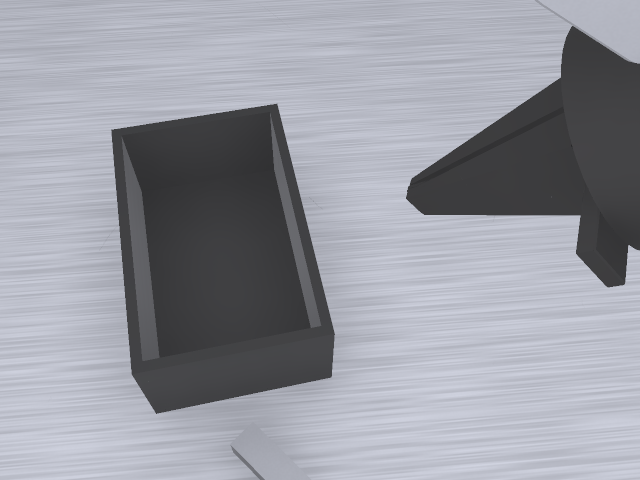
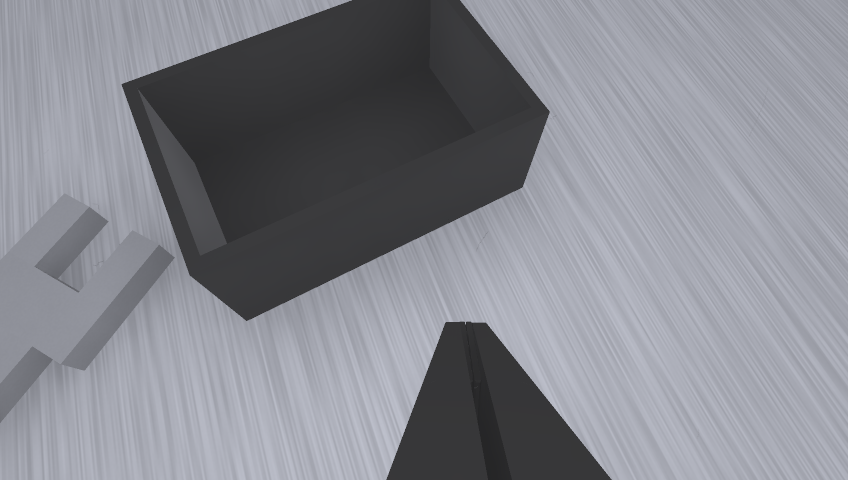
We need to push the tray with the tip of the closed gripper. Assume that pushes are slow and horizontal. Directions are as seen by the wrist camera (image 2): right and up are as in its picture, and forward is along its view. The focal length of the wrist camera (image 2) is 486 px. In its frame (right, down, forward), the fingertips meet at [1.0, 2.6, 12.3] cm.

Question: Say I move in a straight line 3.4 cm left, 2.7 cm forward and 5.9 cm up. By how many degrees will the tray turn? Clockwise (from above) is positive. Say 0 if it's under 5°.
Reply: 0

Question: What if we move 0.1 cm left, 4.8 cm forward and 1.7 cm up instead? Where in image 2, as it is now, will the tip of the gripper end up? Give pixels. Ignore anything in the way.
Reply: [449, 264]

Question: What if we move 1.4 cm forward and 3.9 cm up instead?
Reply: [460, 191]

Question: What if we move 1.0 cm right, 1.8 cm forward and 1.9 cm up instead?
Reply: [493, 263]

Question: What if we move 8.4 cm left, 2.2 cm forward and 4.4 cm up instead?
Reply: [176, 179]

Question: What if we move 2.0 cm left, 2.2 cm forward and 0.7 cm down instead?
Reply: [391, 350]

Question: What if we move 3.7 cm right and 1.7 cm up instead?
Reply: [612, 274]

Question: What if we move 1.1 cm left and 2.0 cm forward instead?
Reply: [420, 327]
